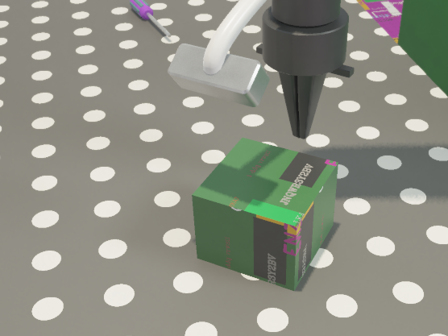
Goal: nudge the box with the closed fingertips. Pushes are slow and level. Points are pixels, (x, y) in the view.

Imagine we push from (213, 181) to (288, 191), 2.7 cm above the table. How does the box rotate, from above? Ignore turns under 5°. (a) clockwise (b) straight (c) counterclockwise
a
